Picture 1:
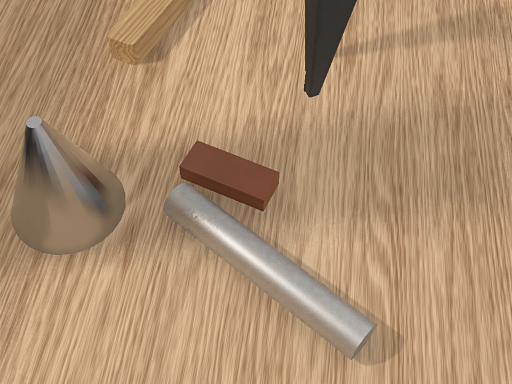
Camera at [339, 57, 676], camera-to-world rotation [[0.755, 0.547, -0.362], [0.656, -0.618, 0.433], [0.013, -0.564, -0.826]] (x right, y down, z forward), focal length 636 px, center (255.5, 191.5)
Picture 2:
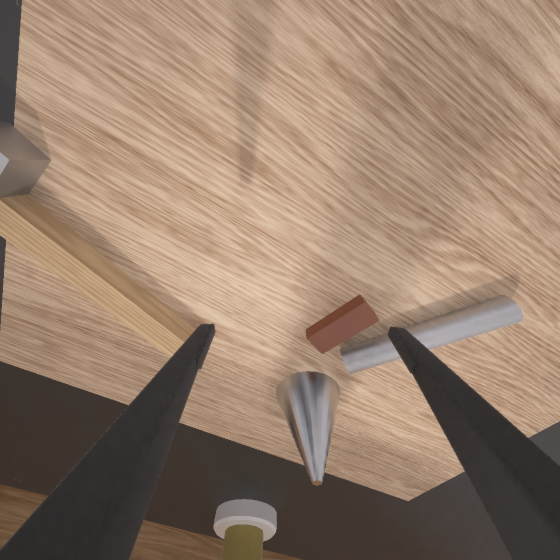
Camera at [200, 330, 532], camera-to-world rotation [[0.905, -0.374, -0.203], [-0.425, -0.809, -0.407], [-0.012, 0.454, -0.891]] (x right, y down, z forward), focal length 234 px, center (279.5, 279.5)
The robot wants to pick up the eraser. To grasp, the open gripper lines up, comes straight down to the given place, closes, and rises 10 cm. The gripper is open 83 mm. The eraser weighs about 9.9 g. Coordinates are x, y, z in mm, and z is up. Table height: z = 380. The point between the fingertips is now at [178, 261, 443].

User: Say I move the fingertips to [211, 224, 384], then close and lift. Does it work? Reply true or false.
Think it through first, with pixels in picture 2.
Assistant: Open fingertips: [299, 298] and [411, 300]
Their height above the table: 4 mm
Way in: clear.
The fingers overlap it by 8 mm from their tips.
They meet a corner or a slope.
That's too steep for friction to hold.
Answer: false

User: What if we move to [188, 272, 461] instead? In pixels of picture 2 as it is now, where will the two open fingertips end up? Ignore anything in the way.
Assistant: [211, 328] and [428, 332]
